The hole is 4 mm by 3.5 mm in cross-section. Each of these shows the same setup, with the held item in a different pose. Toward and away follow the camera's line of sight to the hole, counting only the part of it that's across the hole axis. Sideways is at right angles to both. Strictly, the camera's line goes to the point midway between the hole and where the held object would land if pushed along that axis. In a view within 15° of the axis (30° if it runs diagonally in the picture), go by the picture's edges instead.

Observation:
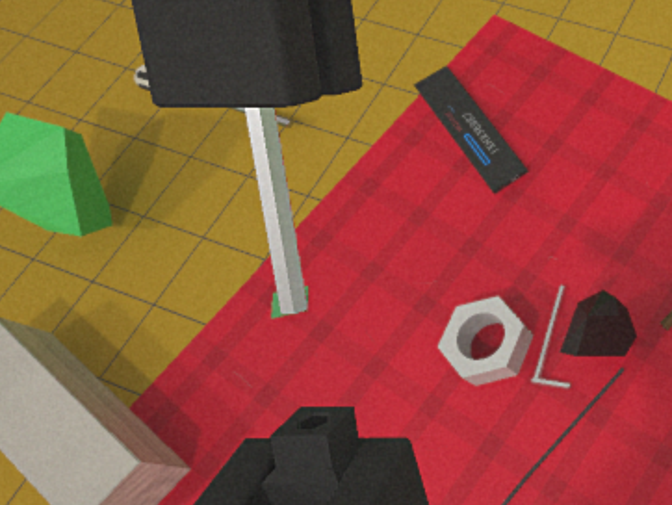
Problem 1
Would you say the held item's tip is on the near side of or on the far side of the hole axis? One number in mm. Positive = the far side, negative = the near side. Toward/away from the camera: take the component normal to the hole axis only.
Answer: 0

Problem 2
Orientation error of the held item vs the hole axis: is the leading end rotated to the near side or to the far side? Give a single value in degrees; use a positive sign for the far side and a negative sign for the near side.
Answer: 0

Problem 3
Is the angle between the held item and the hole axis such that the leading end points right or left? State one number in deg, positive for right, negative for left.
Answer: 0

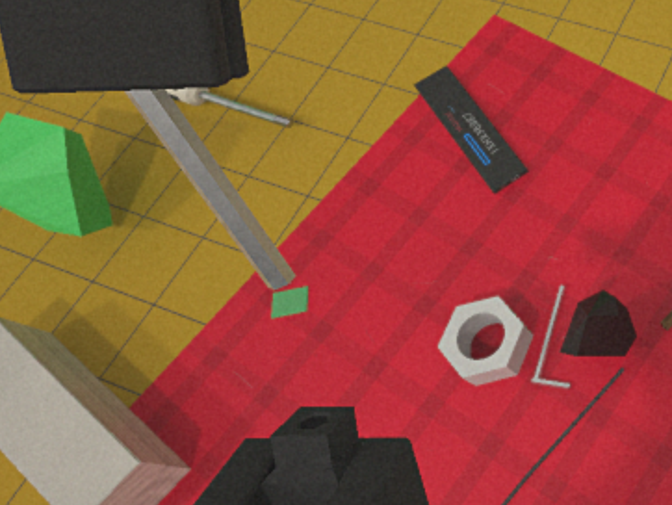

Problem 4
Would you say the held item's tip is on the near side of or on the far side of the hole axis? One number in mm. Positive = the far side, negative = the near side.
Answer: -1

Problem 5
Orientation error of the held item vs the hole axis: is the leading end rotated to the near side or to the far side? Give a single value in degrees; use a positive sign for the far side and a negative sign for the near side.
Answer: 7

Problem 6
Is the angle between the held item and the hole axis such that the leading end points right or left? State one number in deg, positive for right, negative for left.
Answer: 20

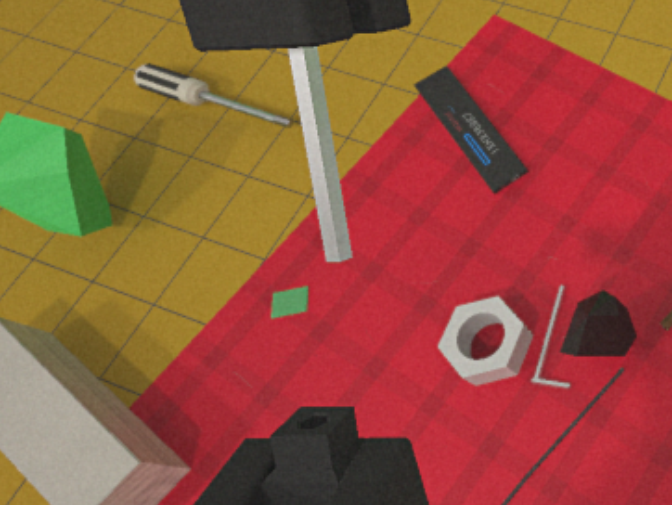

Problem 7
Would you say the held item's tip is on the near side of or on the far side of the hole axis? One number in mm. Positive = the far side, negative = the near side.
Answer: -4

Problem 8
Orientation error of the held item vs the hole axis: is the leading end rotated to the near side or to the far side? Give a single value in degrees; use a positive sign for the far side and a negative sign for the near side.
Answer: 4

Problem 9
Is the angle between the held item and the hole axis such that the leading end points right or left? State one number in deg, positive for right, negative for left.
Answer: 1

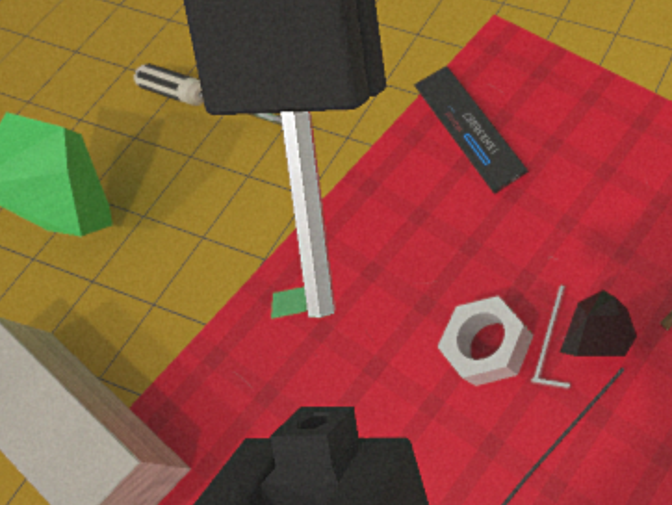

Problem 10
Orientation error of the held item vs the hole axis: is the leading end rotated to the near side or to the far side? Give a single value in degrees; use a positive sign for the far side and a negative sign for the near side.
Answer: -2

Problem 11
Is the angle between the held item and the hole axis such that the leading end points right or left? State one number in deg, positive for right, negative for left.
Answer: -1
